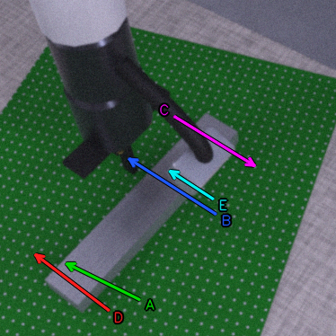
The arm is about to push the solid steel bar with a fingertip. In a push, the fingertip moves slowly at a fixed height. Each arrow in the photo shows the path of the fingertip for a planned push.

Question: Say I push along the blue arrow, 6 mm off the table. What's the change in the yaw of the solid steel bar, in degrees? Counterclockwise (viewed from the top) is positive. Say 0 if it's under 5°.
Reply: 38
